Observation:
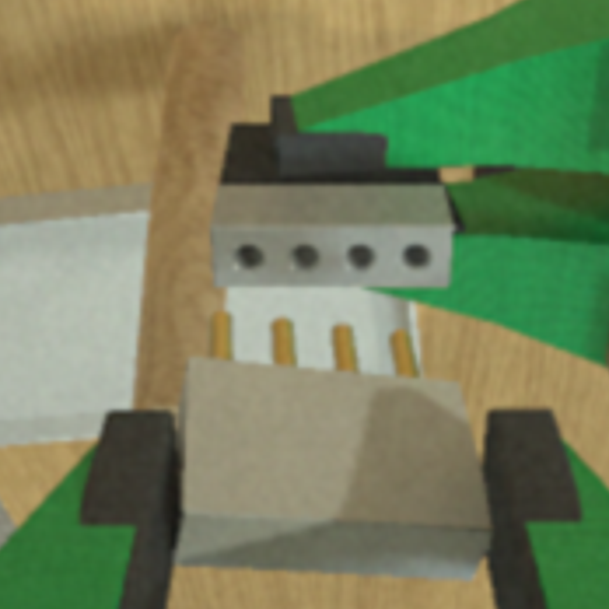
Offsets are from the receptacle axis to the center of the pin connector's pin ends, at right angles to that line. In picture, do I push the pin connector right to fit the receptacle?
Yes
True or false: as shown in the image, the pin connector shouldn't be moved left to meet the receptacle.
True
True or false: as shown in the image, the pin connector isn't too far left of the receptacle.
False
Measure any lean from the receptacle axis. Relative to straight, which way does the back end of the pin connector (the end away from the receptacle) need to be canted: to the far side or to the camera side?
Camera side
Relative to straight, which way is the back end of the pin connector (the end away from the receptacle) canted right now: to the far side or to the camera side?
Far side
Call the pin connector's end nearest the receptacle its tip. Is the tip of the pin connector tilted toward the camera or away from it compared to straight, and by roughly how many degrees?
Toward the camera, 7°
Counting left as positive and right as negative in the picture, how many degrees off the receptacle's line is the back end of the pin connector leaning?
-5°
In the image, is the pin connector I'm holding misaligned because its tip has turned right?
No
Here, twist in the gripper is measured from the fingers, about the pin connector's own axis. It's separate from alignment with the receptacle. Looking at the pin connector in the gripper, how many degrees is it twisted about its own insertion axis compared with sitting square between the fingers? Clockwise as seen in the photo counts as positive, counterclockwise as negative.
13°
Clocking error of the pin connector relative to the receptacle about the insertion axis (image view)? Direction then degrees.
CW 12 deg
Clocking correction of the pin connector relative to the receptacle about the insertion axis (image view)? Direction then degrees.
CCW 12 deg
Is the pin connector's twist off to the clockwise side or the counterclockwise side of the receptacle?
clockwise
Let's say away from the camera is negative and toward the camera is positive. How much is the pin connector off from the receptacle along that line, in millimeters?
-1.7 mm
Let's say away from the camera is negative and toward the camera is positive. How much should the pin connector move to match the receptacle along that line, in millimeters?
+1.7 mm
